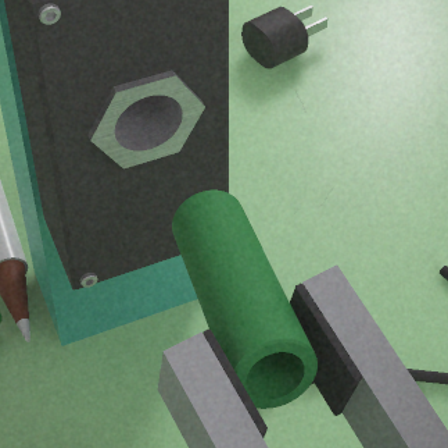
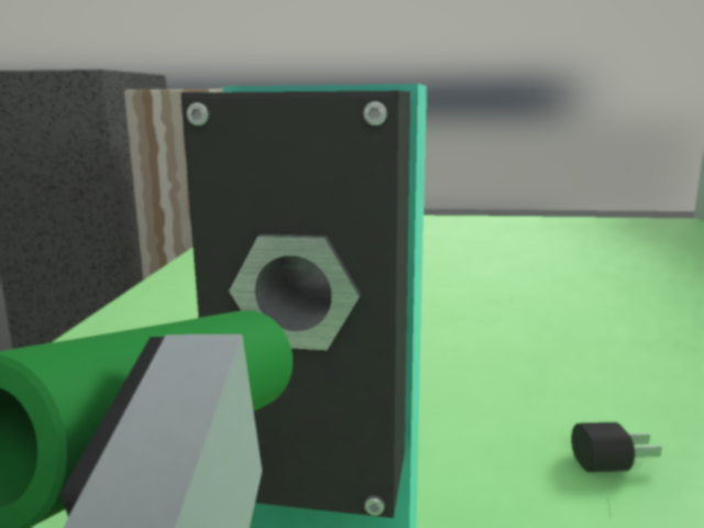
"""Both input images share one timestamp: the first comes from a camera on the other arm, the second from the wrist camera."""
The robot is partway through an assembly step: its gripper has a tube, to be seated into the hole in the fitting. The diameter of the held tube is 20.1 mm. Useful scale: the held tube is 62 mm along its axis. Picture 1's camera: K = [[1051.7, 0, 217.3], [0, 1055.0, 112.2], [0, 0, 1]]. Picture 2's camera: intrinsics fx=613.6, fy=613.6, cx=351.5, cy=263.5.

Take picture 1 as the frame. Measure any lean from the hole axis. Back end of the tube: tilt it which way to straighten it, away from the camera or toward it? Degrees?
Away from the camera, 16°
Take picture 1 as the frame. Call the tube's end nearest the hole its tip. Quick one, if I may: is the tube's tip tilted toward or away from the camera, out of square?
Away
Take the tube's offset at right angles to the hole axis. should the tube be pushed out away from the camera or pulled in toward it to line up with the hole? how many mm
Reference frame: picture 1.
pulled in toward the camera, 1.1 mm
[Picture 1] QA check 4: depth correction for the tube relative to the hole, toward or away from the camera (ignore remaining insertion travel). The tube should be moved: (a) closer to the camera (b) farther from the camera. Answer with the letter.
a
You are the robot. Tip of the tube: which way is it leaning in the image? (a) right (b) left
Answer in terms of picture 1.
a
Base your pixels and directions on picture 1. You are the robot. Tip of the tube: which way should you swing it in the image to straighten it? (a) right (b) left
b
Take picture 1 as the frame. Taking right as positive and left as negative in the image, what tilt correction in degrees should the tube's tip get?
-3°
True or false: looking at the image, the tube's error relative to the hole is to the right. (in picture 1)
True
